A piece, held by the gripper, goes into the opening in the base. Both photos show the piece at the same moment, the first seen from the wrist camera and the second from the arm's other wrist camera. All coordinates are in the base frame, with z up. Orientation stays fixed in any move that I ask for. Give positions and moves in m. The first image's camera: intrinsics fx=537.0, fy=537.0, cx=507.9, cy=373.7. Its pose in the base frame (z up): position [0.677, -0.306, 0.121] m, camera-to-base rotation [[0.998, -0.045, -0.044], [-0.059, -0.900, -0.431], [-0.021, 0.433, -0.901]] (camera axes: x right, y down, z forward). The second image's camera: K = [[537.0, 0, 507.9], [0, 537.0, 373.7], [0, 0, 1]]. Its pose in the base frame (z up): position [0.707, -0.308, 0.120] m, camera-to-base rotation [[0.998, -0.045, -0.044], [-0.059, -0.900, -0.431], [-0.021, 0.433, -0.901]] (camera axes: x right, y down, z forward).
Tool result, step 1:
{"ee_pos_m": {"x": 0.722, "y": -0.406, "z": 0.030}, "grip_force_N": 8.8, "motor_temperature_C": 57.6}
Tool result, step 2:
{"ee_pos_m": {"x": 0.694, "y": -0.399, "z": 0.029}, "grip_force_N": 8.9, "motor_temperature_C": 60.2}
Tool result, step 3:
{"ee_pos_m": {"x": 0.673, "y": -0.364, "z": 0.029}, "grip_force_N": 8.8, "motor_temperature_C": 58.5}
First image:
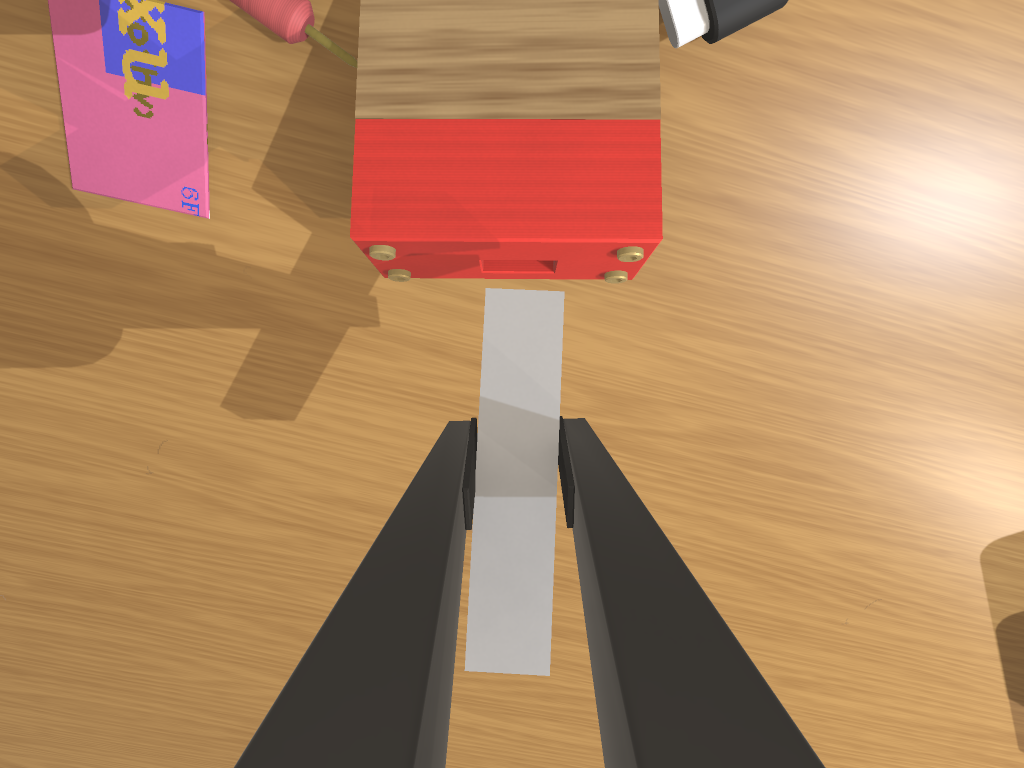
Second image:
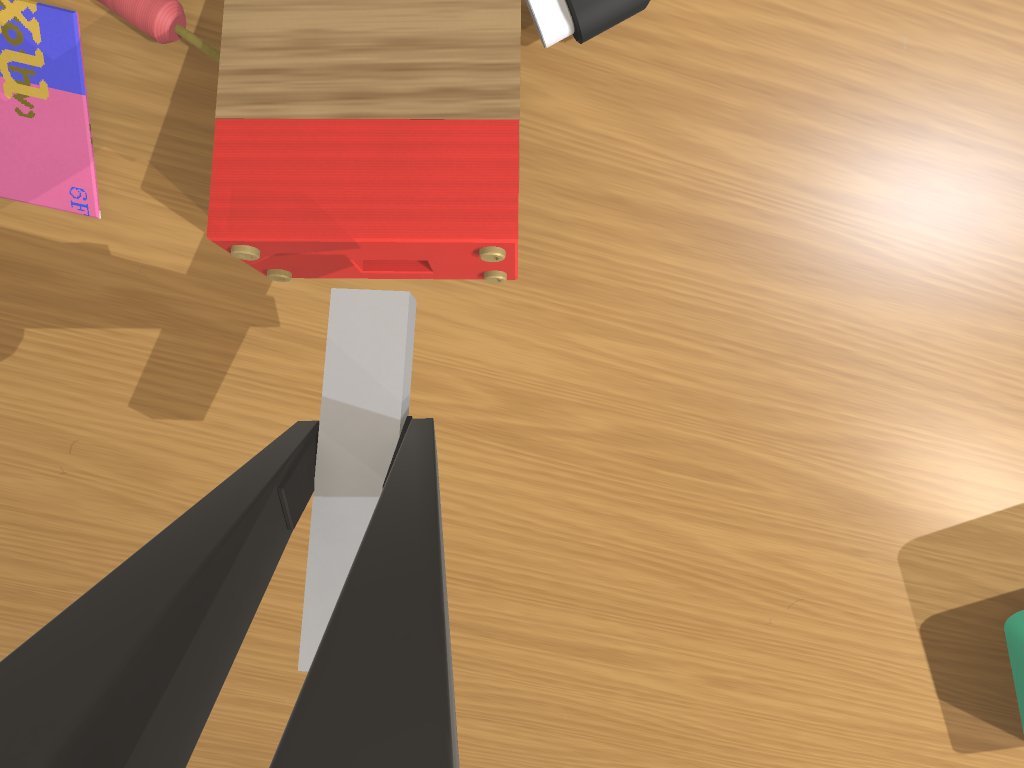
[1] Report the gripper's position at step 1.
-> {"x": 0.722, "y": -0.406, "z": 0.030}

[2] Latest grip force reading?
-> 8.8 N

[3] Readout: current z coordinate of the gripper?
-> 0.029 m

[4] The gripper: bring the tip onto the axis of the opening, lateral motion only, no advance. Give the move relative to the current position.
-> {"x": -0.002, "y": -0.010, "z": -0.017}
